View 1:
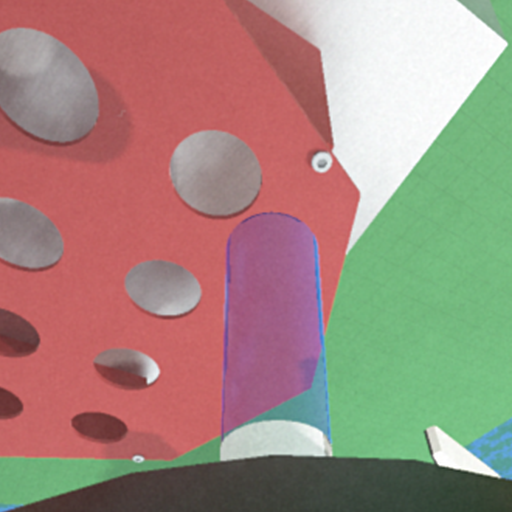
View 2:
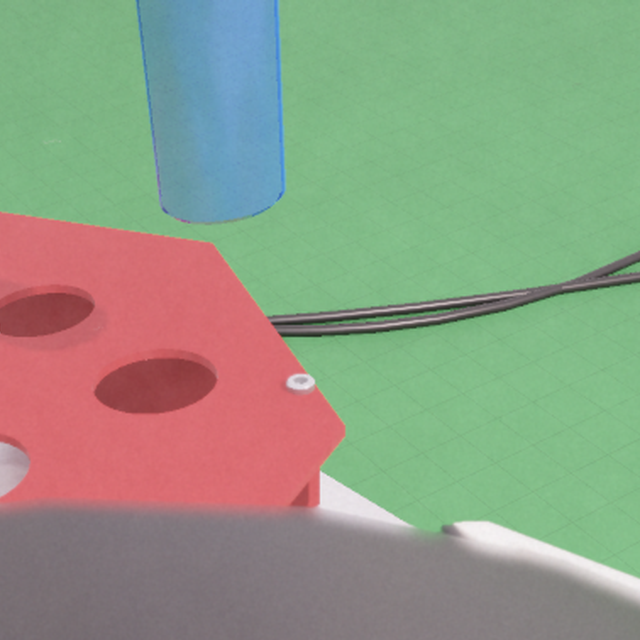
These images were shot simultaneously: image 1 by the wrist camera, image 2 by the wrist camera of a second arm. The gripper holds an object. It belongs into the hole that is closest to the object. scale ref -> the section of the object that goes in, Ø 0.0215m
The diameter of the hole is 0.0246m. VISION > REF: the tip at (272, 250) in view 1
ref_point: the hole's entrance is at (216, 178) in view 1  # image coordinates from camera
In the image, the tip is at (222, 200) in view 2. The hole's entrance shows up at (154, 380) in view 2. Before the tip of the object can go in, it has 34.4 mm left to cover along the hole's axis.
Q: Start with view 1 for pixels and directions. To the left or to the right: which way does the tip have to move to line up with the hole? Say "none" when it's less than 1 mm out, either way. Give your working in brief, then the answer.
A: Tip at (272, 250), hole at (216, 178)
Gap along the axis ≈ 34.4 mm
Pushed straight in, it lands at (266, 158)
Its miss has a component of 51.2 px to the right
Scale that way ≈ 3.8 px/mm
Offset = 51.2 / 3.8 = 13.5 mm
Final answer: left
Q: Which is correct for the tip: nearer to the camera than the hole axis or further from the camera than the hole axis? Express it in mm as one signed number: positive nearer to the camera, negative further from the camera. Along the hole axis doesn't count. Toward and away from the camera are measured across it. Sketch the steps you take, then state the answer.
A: View 1: tip at (272, 250), hole at (216, 178)
View 2: tip at (222, 200), hole at (154, 380)
Let g be the gap along the axis, d the offset away from view 1's camera, and s the offset to the right in view 1
s ≈ 13.5 mm
In view 1 it looks 13.5 mm out along the axis: 0.55 g + 0.83 d - 0.06 s = 13.5
In view 2 it looks 28.9 mm out along the axis: 0.87 g - 0.44 d - 0.25 s = 28.9
Solving: g = 34.3 mm, d = -5.5 mm
Final answer: +5.5
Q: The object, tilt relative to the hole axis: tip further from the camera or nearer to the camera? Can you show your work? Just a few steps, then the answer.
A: Tip at (272, 250)
50 mm back along its center line: (275, 432)
If it were straight, that would be at (282, 428)
The difference has a component of 3.9 px further from the camera
At about 2.9 px/mm, that's 3.9 / 2.9 = 1.3 mm
Its back end leans asin(1.3 / 50) = 1° that way, so its tip points nearer to the camera
Final answer: nearer
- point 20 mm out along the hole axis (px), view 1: (215, 229)
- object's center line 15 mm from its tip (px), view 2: (215, 109)
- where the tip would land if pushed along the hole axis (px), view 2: (230, 376)
